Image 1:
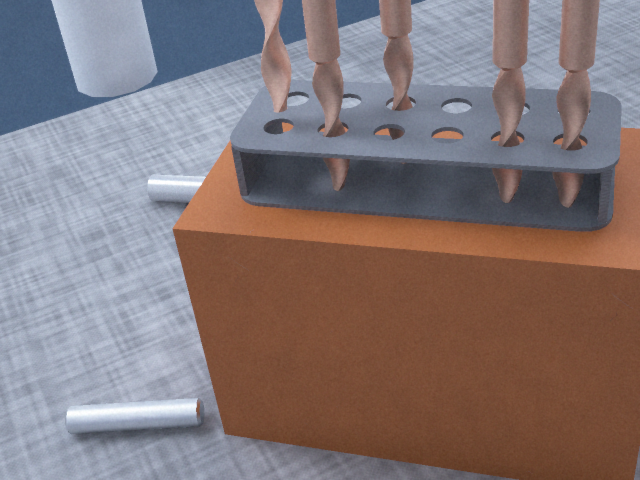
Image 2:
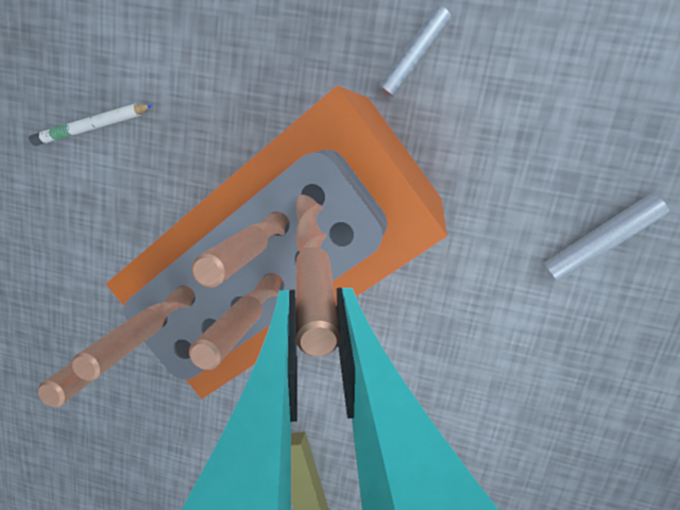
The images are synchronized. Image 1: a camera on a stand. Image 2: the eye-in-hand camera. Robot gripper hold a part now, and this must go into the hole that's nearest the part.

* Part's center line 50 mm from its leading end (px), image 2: (312, 257)
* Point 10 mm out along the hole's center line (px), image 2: (307, 200)

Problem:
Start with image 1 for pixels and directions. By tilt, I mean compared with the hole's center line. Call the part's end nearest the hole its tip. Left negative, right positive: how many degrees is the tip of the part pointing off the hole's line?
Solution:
-2°

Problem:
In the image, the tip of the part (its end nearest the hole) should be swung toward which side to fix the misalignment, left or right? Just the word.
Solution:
right
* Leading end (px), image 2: (308, 203)
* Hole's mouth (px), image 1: (278, 126)
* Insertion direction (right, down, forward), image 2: [0.19, -0.26, 0.95]
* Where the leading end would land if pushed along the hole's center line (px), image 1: (282, 124)
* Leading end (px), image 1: (280, 109)
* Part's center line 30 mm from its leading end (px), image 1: (271, 26)

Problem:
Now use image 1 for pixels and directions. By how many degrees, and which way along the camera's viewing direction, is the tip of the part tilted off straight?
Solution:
19° toward the camera

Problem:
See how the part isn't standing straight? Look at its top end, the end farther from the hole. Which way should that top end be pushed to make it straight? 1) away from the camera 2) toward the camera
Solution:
2
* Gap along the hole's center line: 6.3 mm

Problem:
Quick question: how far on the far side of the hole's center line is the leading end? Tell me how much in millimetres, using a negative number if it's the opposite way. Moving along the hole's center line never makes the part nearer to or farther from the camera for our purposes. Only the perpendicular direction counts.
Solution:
0.8
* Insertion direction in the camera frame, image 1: [0.10, 0.79, 0.60]
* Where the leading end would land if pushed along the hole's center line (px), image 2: (312, 200)
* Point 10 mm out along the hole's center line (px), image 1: (275, 102)
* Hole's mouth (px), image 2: (312, 196)
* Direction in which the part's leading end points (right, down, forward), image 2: [-0.08, -0.45, 0.89]

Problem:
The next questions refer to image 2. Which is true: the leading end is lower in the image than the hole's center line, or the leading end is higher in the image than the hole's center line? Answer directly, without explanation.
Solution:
Lower

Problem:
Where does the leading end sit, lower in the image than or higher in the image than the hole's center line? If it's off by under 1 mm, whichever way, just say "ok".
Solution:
Lower
